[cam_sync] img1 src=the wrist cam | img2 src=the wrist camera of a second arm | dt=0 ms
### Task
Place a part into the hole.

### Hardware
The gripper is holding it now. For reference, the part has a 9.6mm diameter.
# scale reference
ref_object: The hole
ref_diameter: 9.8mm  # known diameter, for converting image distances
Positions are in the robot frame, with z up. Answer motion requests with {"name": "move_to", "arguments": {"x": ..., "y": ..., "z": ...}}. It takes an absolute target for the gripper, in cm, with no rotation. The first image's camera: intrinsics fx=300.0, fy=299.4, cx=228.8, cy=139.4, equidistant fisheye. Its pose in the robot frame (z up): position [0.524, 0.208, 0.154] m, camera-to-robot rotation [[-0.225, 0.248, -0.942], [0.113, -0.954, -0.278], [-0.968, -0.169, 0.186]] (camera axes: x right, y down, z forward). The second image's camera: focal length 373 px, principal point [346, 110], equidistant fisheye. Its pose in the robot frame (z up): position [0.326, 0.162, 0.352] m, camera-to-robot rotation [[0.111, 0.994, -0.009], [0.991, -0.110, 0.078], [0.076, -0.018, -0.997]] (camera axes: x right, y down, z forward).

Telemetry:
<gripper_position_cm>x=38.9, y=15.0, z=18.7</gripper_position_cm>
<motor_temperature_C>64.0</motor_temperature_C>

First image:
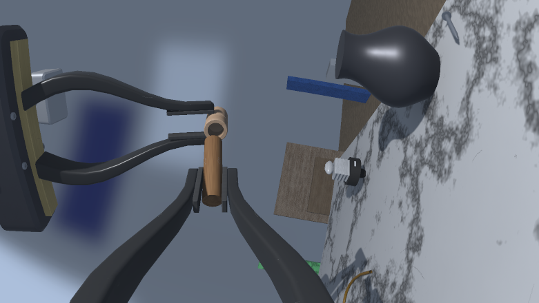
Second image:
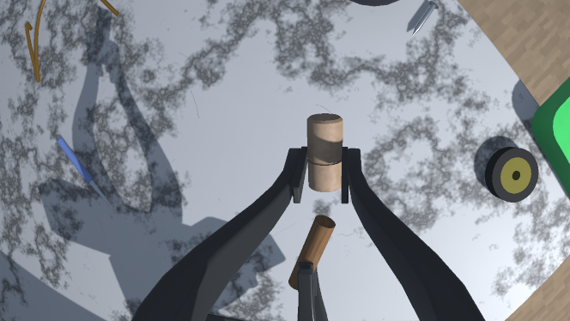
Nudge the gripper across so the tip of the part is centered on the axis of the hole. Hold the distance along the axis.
{"name": "move_to", "arguments": {"x": 38.9, "y": 15.0, "z": 18.6}}
